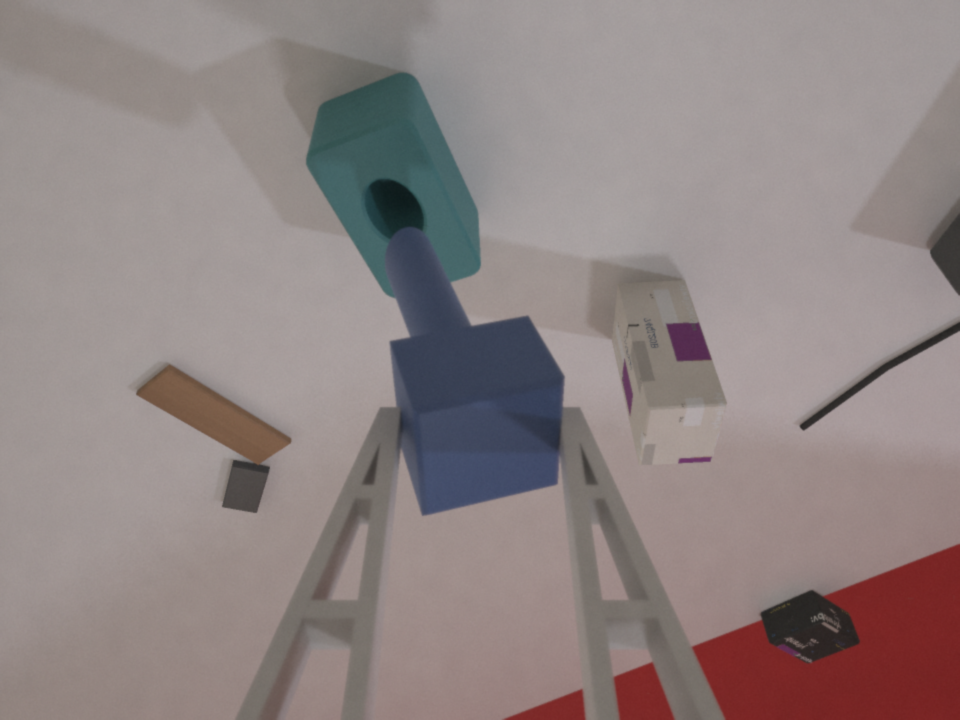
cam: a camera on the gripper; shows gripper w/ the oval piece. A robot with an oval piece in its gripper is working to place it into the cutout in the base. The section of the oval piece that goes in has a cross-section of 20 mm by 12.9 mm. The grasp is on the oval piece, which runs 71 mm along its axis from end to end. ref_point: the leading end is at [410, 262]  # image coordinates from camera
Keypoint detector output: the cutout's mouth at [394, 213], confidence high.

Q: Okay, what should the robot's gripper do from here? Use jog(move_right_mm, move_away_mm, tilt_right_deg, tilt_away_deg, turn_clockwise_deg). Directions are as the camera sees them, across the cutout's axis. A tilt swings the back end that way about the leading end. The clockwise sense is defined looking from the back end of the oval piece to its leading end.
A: jog(-5.0, 3.5, -14, 8, -21)
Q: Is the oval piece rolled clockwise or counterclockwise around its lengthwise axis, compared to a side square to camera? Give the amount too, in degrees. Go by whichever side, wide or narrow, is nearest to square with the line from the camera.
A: clockwise, 16°
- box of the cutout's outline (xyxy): [364, 180, 424, 244]
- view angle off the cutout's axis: 34°
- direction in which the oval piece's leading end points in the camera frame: [-0.28, -0.59, 0.76]
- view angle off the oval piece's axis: 32°
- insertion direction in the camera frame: [-0.03, -0.70, 0.71]
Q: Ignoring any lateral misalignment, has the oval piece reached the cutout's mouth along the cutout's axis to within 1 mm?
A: no
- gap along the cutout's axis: 26.0 mm
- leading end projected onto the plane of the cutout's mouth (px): [413, 204]
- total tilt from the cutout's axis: 16°
